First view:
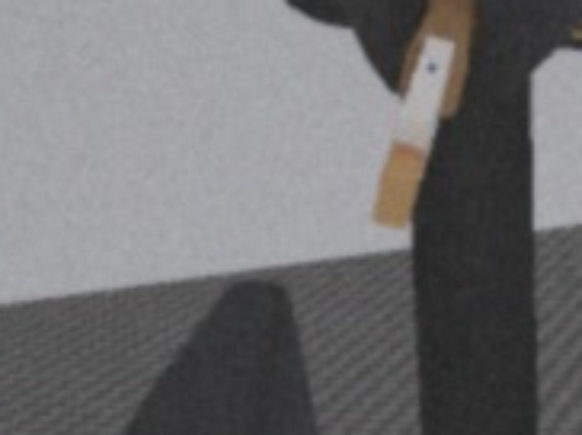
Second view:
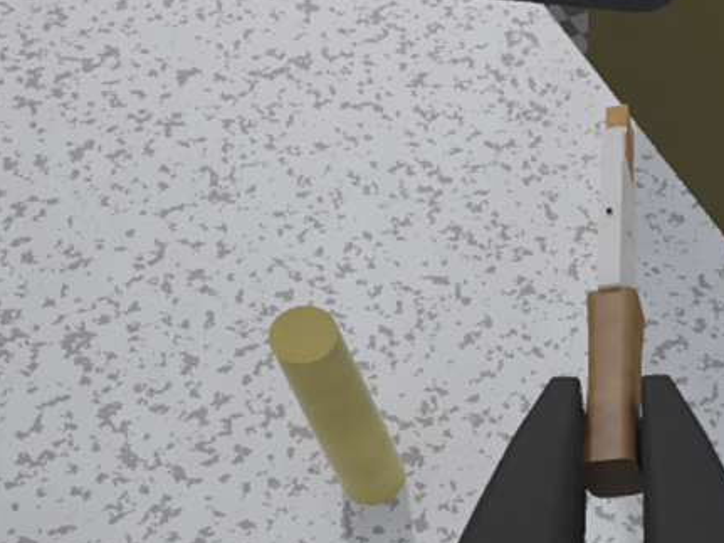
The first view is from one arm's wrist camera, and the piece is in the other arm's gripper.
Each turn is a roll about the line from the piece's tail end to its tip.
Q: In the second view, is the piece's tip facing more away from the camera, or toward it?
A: Away
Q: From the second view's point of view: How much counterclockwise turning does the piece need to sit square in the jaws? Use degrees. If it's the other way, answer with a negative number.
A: -10
